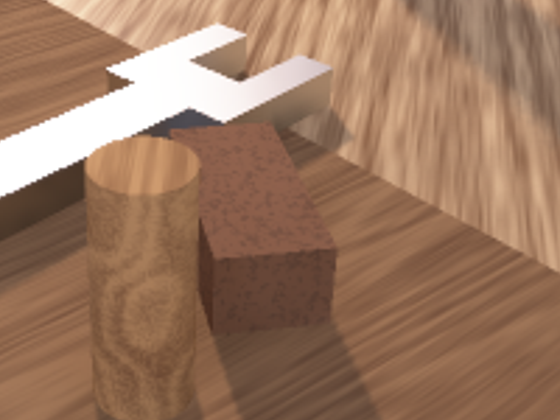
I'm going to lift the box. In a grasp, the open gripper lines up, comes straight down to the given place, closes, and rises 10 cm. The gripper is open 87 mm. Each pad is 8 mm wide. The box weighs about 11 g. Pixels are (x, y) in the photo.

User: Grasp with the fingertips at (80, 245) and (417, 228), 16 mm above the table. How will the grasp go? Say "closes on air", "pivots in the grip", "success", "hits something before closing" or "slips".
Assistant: success
